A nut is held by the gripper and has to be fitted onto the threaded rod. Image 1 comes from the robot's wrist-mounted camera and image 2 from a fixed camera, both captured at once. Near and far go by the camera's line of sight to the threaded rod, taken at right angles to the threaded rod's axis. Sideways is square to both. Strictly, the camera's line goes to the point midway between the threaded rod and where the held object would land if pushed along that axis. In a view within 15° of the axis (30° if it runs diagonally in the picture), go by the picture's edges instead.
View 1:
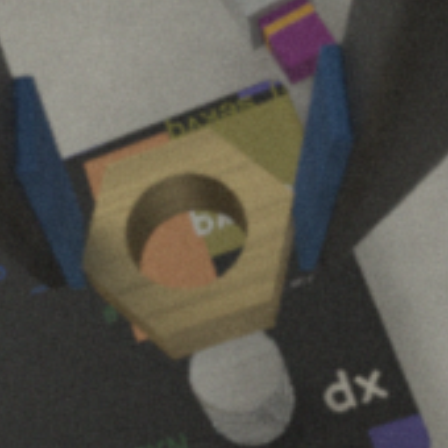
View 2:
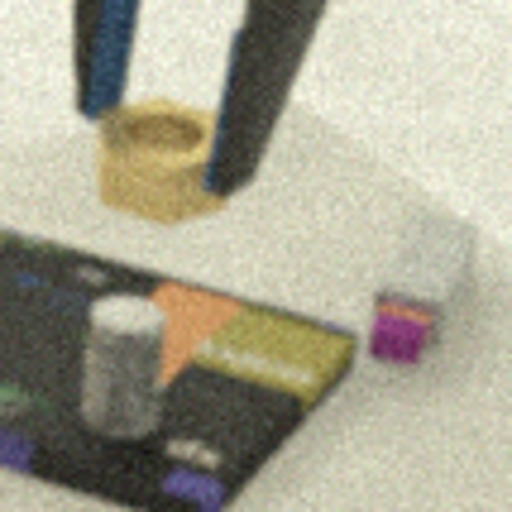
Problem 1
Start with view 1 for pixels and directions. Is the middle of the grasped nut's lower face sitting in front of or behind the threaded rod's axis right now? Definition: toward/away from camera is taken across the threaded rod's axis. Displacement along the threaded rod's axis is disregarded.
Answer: behind

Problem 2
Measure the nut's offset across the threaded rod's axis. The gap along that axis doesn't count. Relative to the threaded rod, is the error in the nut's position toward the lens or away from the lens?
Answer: Away from the lens
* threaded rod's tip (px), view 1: (234, 368)
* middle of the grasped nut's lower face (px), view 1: (196, 263)
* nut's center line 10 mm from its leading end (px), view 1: (188, 239)
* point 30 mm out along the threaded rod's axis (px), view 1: (205, 305)
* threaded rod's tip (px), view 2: (129, 313)
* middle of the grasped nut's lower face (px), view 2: (159, 189)
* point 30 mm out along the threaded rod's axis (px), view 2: (141, 180)
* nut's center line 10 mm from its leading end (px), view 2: (163, 147)
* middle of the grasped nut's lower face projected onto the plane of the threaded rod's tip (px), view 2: (149, 297)
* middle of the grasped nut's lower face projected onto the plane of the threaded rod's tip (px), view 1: (221, 319)

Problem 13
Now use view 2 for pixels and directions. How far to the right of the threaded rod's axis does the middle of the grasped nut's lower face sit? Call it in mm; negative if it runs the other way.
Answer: +3.8

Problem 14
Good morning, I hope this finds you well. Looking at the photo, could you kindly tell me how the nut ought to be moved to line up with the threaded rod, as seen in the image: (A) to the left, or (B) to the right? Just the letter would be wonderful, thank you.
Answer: A
